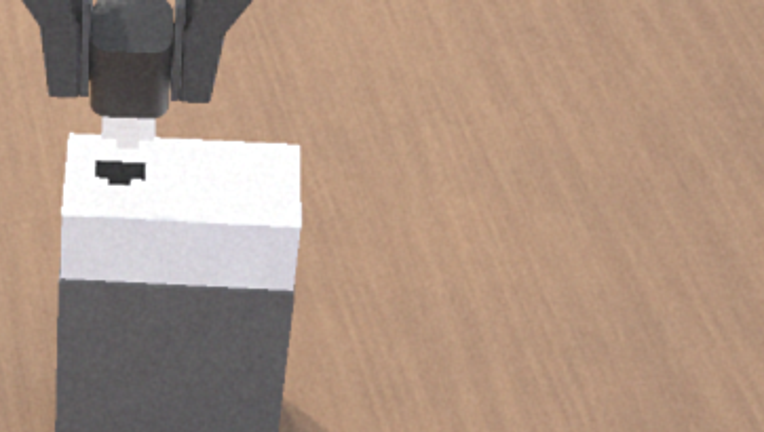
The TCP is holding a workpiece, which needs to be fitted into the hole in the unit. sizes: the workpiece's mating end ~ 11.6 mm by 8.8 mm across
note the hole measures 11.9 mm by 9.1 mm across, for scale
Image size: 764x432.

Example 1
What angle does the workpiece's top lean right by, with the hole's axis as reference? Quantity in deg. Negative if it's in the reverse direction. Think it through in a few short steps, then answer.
Lower end at (128, 128)
30 mm back along its center line: (131, 52)
If it were straight, that would be at (133, 14)
The difference has a component of 0.9 px left
At about 4.76 px/mm, that's 0.9 / 4.76 = 0.2 mm
Its top leans asin(0.2 / 30) = 0° that way
Answer: 0

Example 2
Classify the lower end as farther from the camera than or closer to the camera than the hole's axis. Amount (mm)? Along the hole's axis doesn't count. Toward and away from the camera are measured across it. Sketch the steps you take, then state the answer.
Lower end at (128, 128), hole at (120, 170)
Gap along the axis ≈ 14.5 mm
Pushed straight in, it lands at (126, 179)
Its miss has a component of 9.5 px closer to the camera
Scale that way ≈ 2.78 px/mm
Offset = 9.5 / 2.78 = 3.4 mm
Answer: 3.4 mm closer

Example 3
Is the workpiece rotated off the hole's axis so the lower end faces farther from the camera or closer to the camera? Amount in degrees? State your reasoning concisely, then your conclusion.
If it were straight, the workpiece would be seen about 53° from end-on
It's seen about 31° from end-on
Its top leans 53 - 31 = 22° closer to the camera, so its lower end points farther from the camera
Answer: 22° farther
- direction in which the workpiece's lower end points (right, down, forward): [0.02, 0.38, 0.93]
